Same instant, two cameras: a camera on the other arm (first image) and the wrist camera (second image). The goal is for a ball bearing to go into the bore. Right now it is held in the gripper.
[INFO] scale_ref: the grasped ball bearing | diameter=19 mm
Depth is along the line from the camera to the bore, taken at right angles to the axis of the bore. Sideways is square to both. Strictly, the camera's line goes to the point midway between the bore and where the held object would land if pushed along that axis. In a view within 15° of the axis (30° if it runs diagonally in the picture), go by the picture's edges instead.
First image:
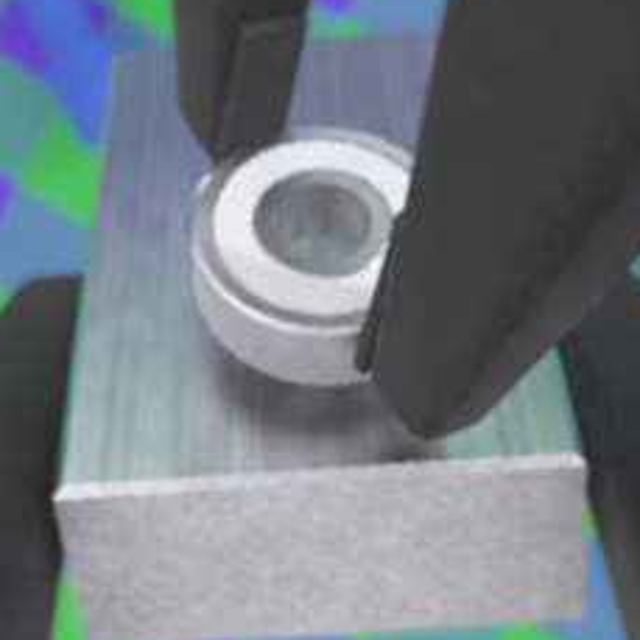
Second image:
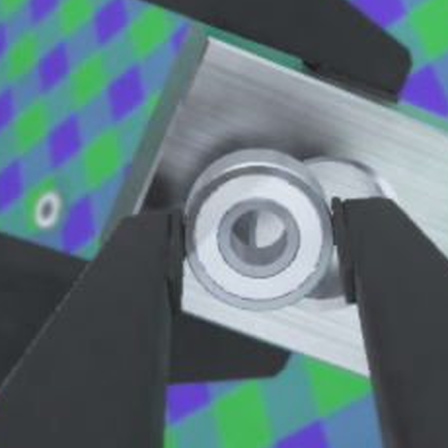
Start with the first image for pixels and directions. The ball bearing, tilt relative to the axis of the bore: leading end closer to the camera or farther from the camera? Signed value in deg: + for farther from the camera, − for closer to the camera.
9
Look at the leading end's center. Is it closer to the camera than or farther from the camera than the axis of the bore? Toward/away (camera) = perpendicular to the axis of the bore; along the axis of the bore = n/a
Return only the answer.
Closer
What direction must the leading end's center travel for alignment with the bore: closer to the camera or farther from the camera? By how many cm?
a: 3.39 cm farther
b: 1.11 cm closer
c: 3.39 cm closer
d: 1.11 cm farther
d
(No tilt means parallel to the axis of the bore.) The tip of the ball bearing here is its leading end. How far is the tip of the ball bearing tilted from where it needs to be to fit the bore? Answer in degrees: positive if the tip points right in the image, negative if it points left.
-4°
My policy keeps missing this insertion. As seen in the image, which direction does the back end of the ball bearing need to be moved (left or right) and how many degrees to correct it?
Left, 4 degrees
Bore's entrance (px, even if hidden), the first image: [312, 216]
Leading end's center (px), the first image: [321, 273]
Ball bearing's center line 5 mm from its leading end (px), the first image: [322, 228]
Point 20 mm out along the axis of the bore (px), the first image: [293, 12]
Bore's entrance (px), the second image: [327, 234]
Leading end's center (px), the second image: [257, 220]
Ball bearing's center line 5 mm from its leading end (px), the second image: [258, 235]
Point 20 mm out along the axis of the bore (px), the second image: [371, 300]
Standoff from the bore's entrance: 0.40 cm
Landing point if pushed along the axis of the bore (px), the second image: [252, 209]
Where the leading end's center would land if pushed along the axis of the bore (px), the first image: [325, 313]
